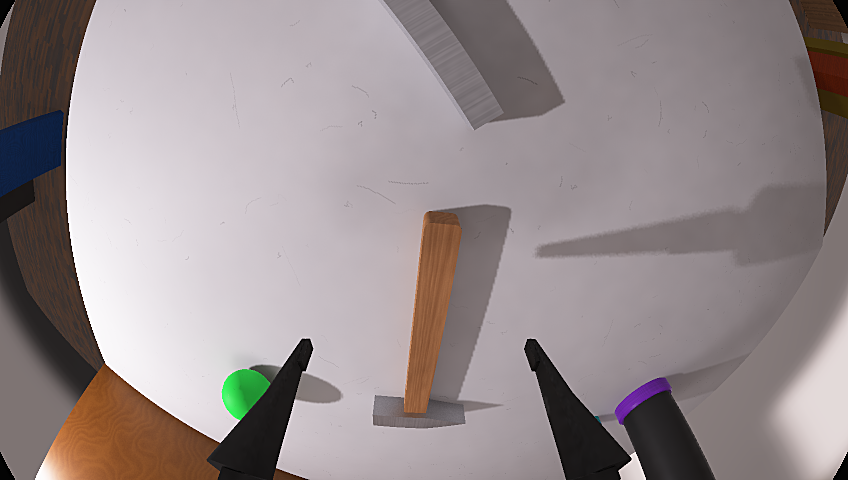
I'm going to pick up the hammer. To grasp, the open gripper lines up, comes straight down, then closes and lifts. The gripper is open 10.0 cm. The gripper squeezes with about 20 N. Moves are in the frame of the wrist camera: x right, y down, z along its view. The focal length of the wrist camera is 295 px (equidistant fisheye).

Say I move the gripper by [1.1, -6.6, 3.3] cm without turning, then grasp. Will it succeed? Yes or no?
No
